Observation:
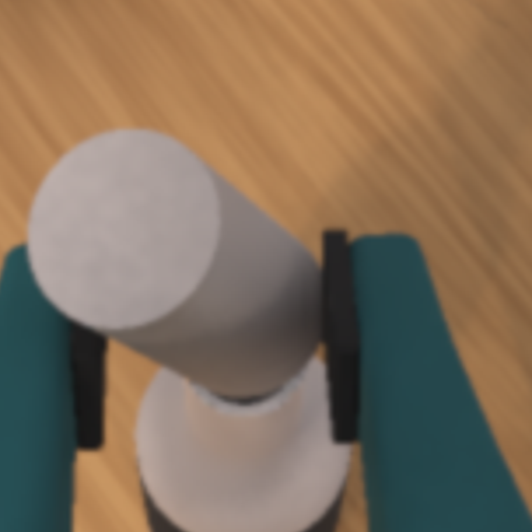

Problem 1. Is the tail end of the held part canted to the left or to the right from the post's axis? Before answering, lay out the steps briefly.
Bottom at (245, 311)
20 mm back along its center line: (166, 257)
If it were straight, that would be at (246, 225)
The difference has a component of 80.4 px to the left
At about 12.92 px/mm, that's 80.4 / 12.92 = 6.2 mm
Its tail end leans asin(6.2 / 20) = 18° that way, so its bottom points to the right
So: Left

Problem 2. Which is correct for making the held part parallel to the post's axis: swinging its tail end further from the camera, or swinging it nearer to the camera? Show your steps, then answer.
Bottom at (245, 311)
20 mm back along its center line: (166, 257)
If it were straight, that would be at (246, 225)
The difference has a component of 27.7 px nearer to the camera
At about 12.07 px/mm, that's 27.7 / 12.07 = 2.3 mm
Its tail end leans asin(2.3 / 20) = 7° that way, so its bottom points further from the camera
So: Further
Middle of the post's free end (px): (244, 357)
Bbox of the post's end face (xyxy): [182, 298, 306, 416]
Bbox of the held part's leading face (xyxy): [163, 225, 330, 397]
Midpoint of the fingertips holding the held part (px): (213, 278)
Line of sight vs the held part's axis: 22°
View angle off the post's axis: 18°
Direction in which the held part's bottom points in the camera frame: [0.32, 0.20, 0.93]
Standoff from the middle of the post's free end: 12.1 mm
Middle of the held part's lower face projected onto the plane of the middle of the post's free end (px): (245, 354)
